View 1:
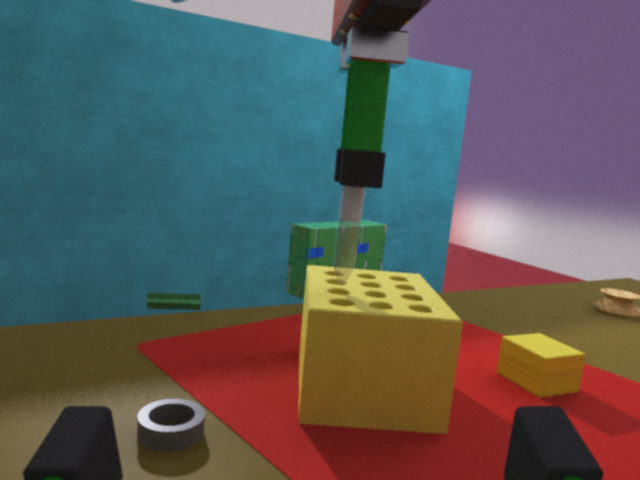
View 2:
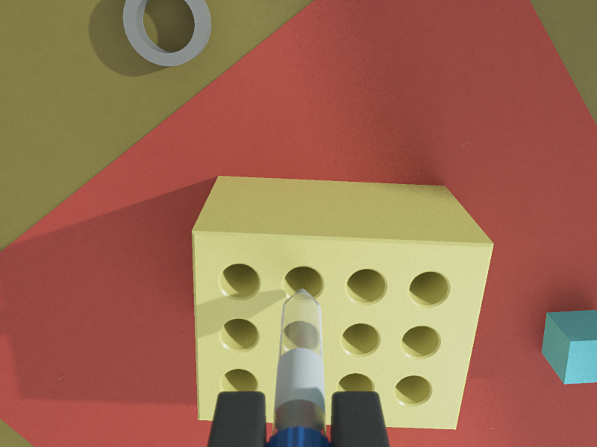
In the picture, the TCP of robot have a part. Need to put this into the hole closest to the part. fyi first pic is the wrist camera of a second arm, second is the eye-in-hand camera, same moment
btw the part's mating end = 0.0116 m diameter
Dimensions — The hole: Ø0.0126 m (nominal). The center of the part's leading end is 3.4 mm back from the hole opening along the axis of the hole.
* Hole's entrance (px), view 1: x=338, y=291
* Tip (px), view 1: x=341, y=285
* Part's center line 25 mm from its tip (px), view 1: x=347, y=240
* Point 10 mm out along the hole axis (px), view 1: x=340, y=273
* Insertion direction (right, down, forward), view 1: [-0.09, 0.98, 0.17]
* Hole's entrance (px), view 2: x=302, y=284
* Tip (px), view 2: x=301, y=292
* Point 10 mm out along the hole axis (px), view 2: x=303, y=300
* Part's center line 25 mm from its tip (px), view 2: x=300, y=340
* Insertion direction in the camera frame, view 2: [0.00, -0.38, 0.93]
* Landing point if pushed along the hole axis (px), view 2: x=301, y=287
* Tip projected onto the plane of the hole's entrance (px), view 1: x=340, y=291
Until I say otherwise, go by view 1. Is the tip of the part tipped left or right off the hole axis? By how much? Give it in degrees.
2 deg left
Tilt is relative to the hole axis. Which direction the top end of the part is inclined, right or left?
It is inclined to the right.
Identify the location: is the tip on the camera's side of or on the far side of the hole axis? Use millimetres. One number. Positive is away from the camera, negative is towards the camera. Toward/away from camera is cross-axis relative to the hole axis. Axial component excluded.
-0.2
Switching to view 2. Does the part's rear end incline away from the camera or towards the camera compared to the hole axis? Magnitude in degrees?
2 deg away
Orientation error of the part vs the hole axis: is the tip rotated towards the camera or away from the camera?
Towards
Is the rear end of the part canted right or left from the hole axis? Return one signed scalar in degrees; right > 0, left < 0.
-1
